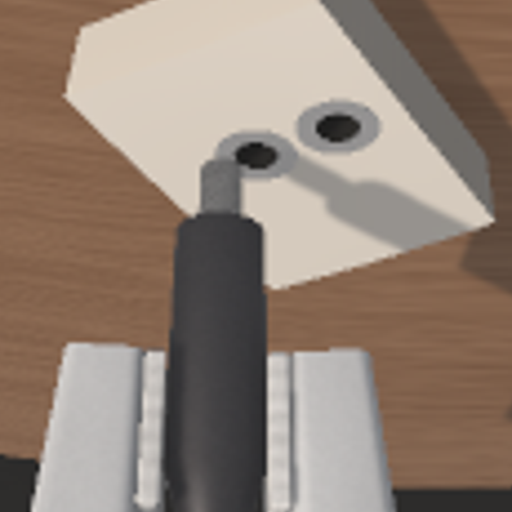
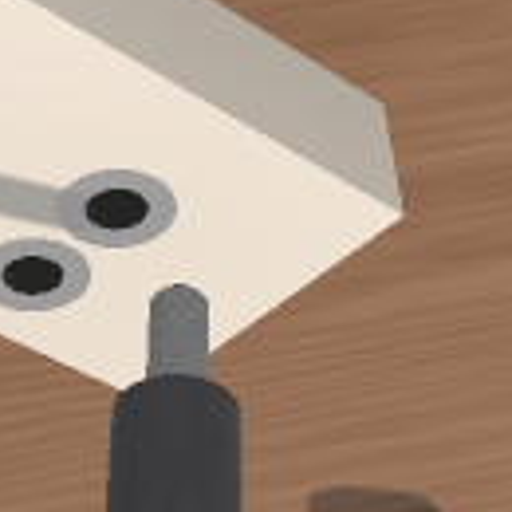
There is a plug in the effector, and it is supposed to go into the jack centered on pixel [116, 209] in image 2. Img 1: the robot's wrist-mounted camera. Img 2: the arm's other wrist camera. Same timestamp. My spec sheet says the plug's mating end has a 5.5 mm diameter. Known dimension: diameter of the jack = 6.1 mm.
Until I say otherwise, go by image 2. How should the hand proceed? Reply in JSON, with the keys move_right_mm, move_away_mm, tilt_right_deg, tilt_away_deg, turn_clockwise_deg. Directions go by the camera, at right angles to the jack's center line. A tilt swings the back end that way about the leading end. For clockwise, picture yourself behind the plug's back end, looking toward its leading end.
{"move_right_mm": -5.8, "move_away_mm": -4.2, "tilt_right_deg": 3, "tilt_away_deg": 1, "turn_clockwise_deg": 0}
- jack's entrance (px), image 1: (256, 156)
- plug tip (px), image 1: (222, 165)
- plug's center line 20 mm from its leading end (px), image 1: (218, 296)
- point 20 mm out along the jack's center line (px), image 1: (249, 275)
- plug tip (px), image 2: (179, 297)
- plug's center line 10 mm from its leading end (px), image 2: (176, 402)
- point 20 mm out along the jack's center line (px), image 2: (114, 420)
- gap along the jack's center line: 6 mm
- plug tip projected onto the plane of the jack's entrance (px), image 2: (177, 235)
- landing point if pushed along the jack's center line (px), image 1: (225, 128)

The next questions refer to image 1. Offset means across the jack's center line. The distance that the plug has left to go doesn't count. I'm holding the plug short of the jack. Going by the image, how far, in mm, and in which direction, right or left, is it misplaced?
4 mm, left

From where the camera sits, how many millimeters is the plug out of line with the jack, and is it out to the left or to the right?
4 mm, to the left
